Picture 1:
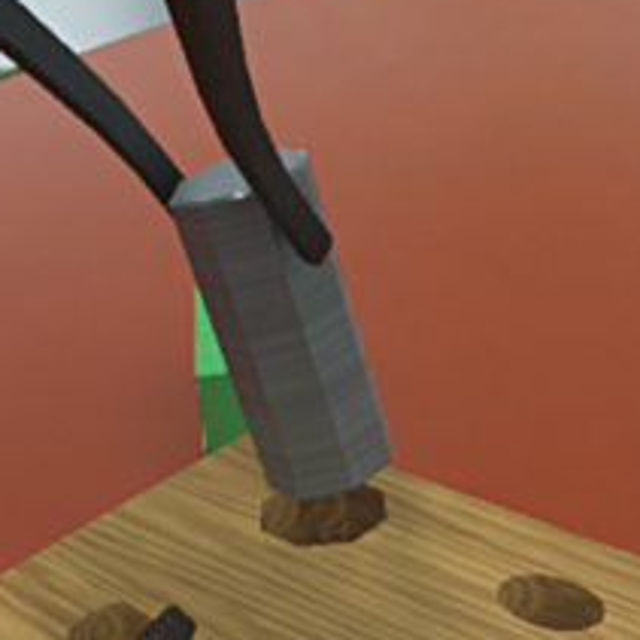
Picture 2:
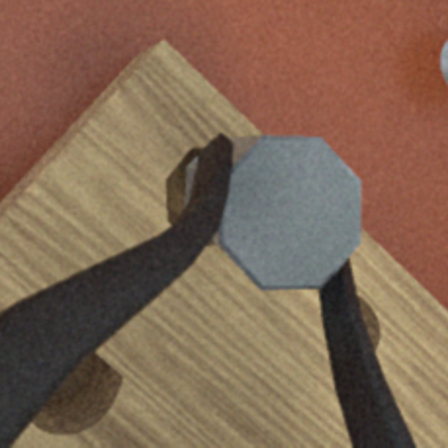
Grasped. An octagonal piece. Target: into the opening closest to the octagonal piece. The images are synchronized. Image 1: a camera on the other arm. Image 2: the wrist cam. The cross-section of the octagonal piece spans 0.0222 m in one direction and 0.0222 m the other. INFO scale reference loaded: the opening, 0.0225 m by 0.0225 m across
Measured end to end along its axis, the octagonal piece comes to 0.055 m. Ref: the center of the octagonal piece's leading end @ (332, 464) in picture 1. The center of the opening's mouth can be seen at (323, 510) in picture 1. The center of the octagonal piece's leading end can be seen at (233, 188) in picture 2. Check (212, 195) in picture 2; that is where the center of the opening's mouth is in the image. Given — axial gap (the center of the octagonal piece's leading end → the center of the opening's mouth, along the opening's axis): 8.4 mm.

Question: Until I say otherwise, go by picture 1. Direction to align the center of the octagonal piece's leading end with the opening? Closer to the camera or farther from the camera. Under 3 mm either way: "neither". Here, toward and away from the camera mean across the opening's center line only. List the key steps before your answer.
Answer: Picture 1: leading end at (332, 464), opening at (323, 510)
Picture 2: leading end at (233, 188), opening at (212, 195)
Let g be the gap along the axis, d the offset away from picture 1's camera, and s the offset to the right in picture 1
s ≈ 2.4 mm
In picture 1 it looks 8.0 mm out along the axis: 0.85 g + 0.52 d = 8.0
In picture 2 it looks -2.1 mm across the axis (down is positive): -0.98 d - 0.21 s = -2.1
Solving: g = 8.4 mm, d = 1.6 mm
Answer: neither
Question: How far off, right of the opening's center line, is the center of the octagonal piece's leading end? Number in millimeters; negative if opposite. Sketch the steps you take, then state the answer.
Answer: Leading end at (332, 464), opening at (323, 510)
Gap along the axis ≈ 8.4 mm
Pushed straight in, it lands at (335, 504)
Its miss has a component of 13.3 px right
Scale that way ≈ 5.55 px/mm
Offset = 13.3 / 5.55 = 2.4 mm
Answer: +2.4
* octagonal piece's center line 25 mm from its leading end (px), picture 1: (291, 340)
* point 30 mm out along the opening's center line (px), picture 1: (309, 357)
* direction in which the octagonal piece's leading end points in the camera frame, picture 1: [0.26, 0.84, 0.48]
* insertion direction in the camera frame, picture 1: [0.06, 0.88, 0.48]
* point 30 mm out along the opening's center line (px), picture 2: (262, 202)
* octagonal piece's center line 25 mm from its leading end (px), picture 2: (254, 196)
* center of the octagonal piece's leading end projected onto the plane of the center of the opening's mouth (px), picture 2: (221, 187)
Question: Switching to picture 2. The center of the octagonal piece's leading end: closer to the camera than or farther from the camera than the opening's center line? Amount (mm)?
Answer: 2.0 mm farther
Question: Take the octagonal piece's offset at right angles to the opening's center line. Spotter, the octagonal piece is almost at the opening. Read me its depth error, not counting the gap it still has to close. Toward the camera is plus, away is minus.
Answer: -2.0 mm
